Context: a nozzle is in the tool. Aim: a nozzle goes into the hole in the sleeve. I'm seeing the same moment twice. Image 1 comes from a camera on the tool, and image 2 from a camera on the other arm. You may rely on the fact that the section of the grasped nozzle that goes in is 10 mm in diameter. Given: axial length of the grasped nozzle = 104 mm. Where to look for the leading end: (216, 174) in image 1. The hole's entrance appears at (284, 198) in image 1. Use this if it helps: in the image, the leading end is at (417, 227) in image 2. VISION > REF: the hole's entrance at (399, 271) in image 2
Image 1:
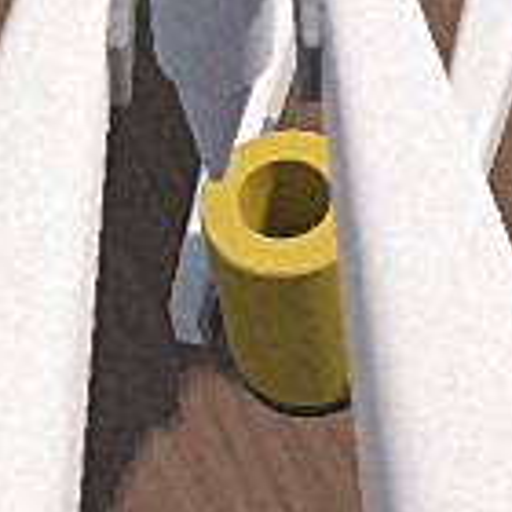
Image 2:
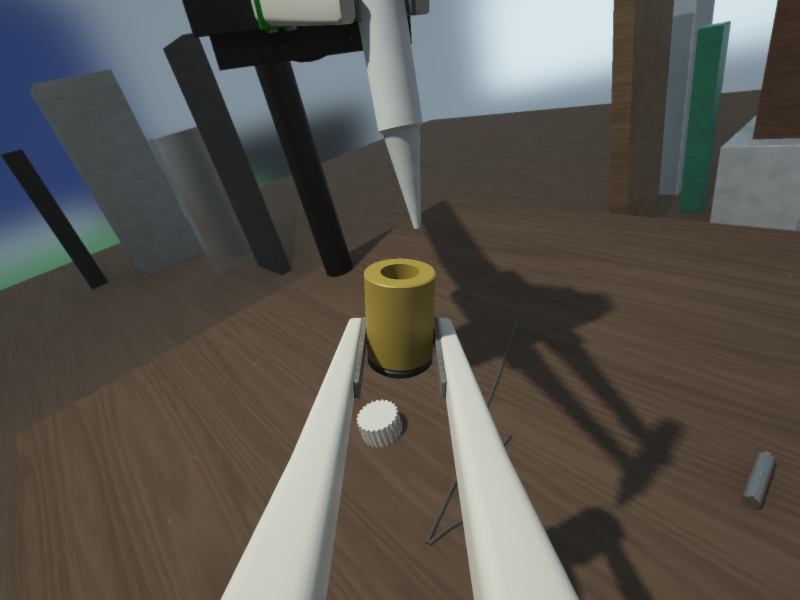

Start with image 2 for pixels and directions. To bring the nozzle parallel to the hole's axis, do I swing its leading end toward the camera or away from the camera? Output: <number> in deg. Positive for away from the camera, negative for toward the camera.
8
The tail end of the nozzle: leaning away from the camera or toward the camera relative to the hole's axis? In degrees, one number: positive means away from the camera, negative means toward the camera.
8
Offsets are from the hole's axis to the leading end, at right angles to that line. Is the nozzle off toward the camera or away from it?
away
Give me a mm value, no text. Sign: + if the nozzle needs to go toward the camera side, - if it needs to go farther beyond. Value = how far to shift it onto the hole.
6.2
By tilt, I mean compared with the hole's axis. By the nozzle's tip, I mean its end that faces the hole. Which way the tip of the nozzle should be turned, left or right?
It should be turned to the left.
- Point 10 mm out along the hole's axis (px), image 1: (274, 143)
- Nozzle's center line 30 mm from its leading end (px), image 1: (214, 27)
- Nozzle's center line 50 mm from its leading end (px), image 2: (384, 30)
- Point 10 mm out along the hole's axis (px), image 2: (399, 238)
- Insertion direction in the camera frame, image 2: [0.00, 0.89, 0.46]
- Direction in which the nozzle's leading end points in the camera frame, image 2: [0.18, 0.93, 0.32]
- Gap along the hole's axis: 11.0 mm
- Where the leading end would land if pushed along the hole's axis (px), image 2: (416, 263)
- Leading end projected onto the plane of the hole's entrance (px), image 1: (229, 234)
